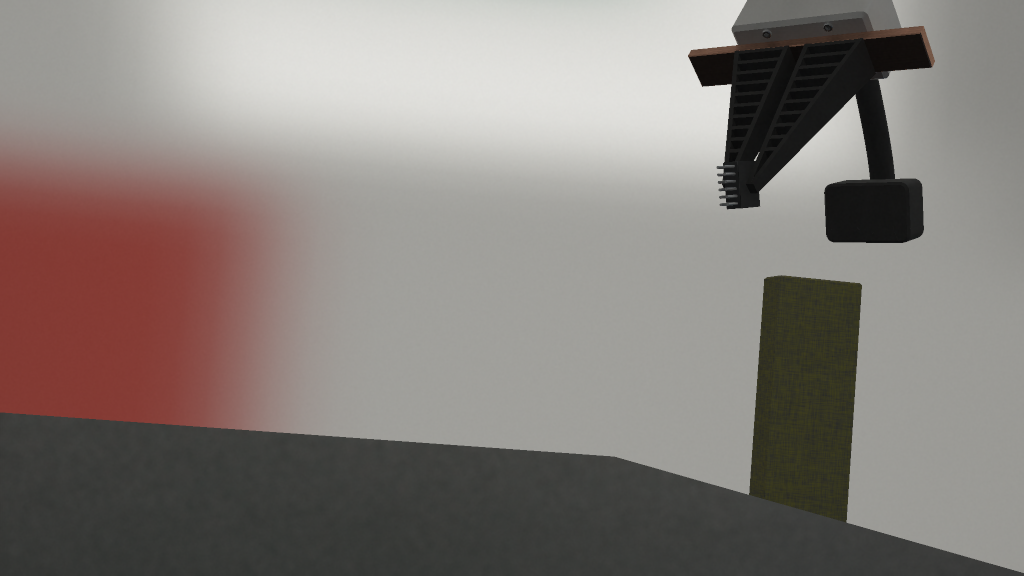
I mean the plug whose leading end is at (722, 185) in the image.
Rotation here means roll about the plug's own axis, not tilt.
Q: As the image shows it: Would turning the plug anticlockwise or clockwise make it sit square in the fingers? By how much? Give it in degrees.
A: 4 degrees clockwise

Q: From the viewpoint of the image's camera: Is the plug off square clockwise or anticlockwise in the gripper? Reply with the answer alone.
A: anticlockwise

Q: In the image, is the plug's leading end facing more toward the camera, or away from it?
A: toward

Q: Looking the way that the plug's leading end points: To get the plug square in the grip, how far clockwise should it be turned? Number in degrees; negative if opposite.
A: -4
